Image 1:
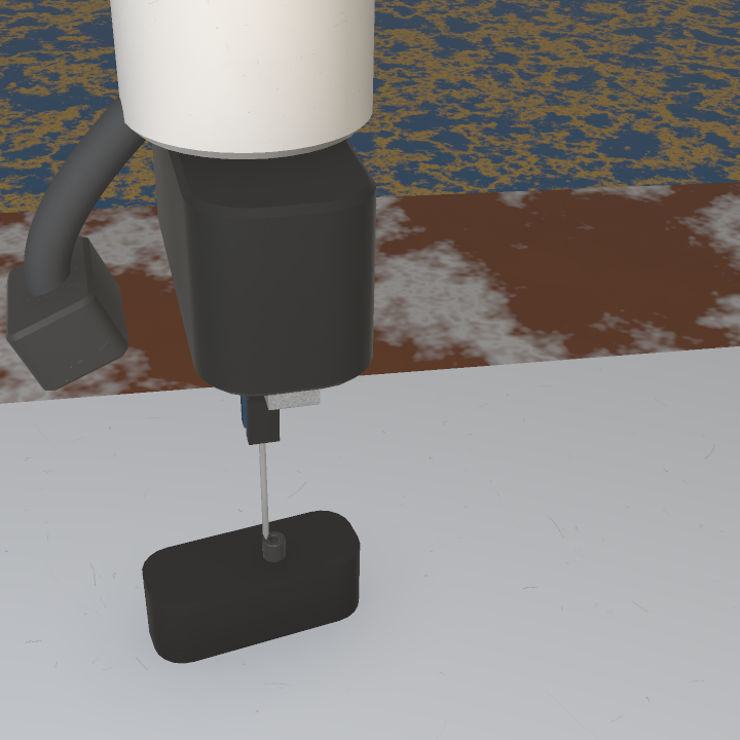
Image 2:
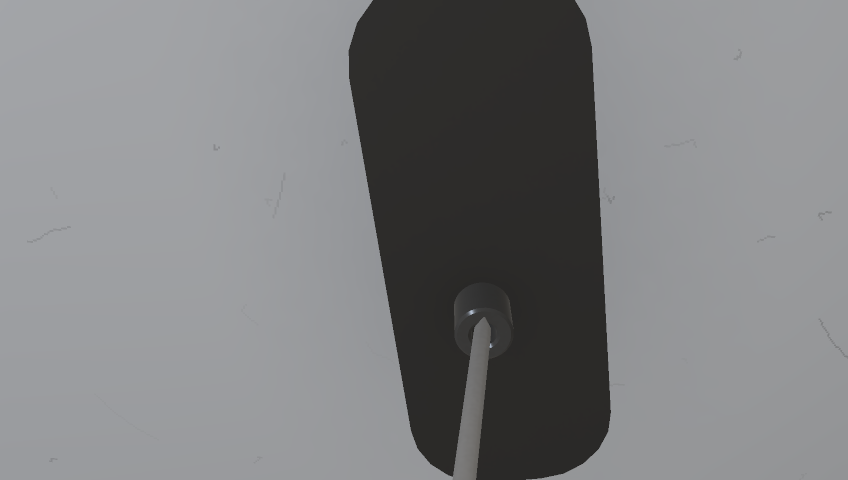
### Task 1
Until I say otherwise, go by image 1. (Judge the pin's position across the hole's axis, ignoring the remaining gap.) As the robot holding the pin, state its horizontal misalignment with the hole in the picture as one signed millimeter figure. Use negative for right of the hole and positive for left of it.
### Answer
+3 mm
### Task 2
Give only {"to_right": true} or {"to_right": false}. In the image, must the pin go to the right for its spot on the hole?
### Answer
{"to_right": true}
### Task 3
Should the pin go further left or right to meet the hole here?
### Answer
right
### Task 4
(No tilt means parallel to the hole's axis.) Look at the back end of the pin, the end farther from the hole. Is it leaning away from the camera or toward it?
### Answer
Toward it
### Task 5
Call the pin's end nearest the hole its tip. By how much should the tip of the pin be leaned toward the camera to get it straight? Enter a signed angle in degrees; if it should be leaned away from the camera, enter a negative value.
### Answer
5.6°
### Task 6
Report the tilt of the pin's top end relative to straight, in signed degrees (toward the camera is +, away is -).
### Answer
+5.6°
